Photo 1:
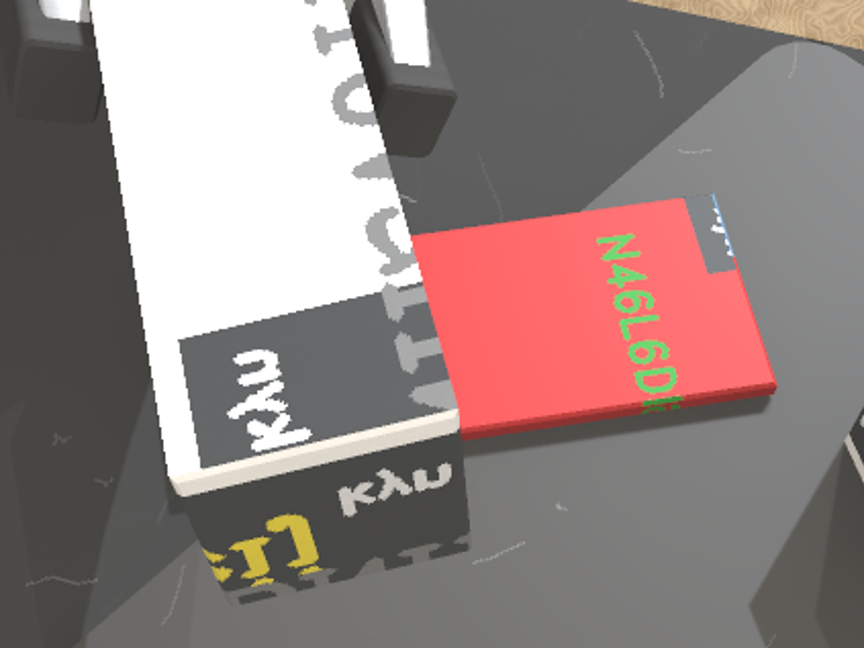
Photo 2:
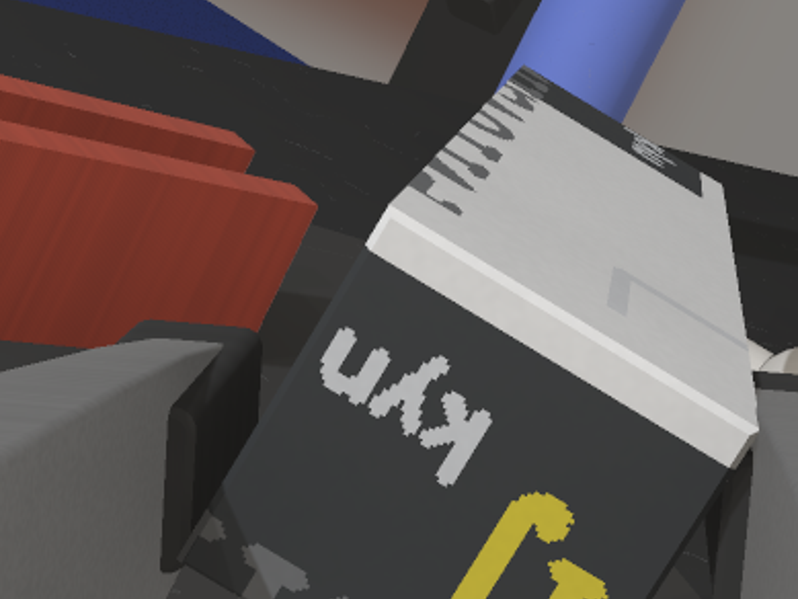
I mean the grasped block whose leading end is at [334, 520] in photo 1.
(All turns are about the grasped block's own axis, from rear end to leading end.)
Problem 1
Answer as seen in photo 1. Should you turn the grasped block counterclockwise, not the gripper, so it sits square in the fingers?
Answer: No
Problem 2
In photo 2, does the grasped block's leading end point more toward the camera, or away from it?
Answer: Away
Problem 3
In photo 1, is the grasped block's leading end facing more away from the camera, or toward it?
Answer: Toward
